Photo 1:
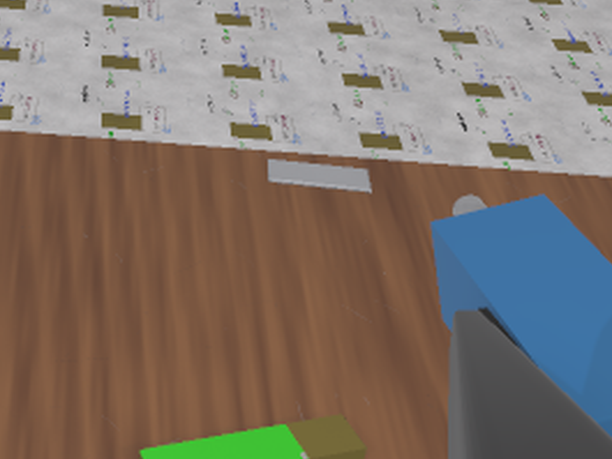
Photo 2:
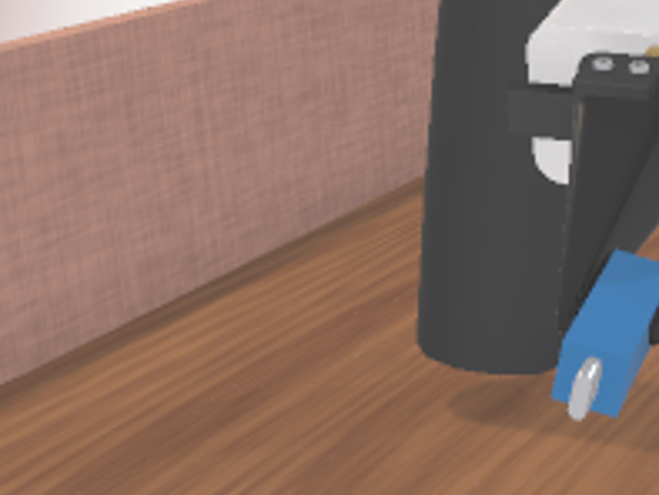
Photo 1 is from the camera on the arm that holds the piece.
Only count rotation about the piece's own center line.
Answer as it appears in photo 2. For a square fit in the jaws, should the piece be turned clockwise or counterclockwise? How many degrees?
counterclockwise, 13 degrees
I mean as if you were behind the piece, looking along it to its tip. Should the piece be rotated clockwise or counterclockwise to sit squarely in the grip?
clockwise
